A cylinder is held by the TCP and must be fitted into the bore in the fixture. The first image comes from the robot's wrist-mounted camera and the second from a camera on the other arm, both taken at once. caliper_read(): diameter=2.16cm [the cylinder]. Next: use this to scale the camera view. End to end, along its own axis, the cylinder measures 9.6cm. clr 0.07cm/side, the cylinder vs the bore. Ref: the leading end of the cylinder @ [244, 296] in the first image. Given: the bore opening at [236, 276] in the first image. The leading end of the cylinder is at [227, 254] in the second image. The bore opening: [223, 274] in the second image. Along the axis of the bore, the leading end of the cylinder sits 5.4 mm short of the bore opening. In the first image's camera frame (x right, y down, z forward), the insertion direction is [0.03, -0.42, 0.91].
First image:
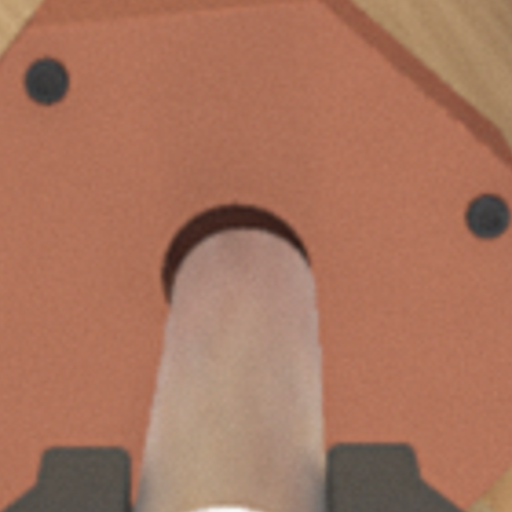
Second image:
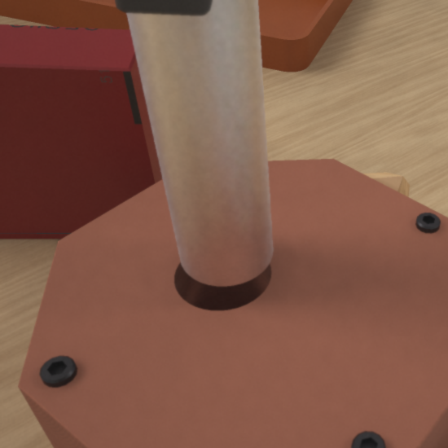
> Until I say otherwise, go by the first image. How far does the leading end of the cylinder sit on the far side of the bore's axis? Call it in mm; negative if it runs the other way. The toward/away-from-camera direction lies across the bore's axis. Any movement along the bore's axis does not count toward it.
1.3

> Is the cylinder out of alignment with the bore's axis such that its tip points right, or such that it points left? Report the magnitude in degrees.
right, 1.3 degrees

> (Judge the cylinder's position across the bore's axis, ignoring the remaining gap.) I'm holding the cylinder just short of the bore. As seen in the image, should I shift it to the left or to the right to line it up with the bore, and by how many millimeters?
To the left, 1.3 mm

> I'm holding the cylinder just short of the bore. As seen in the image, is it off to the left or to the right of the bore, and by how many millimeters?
To the right, 1.3 mm

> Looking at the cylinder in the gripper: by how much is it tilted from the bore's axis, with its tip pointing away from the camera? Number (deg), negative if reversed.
0.0
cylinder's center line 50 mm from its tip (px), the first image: [236, 427]
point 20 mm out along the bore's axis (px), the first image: [235, 320]
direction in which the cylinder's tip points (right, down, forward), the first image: [0.05, -0.42, 0.91]
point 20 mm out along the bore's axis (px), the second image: [214, 213]
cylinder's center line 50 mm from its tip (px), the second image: [202, 68]
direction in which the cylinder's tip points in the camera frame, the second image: [-0.09, 0.70, 0.71]
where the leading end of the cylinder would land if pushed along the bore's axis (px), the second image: [229, 270]
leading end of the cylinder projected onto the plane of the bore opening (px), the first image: [244, 284]
